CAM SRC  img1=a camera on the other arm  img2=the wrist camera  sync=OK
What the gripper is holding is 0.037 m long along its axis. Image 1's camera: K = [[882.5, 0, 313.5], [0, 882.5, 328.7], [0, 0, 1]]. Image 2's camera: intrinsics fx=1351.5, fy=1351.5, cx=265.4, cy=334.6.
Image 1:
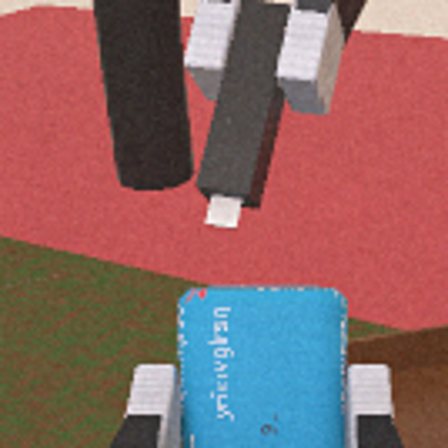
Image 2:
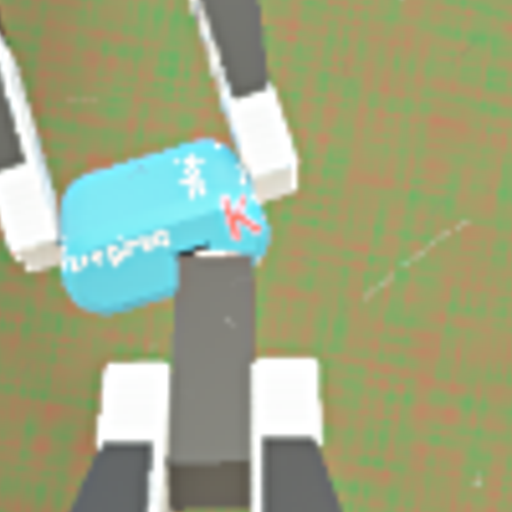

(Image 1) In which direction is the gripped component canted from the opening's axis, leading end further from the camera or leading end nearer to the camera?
nearer
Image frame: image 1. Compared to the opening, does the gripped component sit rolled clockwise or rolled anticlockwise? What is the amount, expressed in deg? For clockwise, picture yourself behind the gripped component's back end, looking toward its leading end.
Unclear from this view: somewhere between 22.0° clockwise and 10.0° anticlockwise. A closer look or another angle would help.
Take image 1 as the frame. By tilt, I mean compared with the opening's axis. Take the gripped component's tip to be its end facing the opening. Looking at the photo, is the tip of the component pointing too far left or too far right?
It's pointing too far left.
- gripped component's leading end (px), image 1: (221, 226)
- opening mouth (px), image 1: (242, 288)
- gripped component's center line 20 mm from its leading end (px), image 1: (249, 109)
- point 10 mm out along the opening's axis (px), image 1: (241, 227)
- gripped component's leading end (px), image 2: (218, 253)
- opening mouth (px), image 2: (192, 251)
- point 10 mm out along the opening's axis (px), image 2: (199, 279)
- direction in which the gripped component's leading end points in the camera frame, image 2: [-0.01, -0.68, 0.73]
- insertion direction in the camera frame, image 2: [-0.14, -0.39, 0.91]
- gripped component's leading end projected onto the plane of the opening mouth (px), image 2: (209, 227)
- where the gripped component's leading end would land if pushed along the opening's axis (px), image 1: (222, 290)
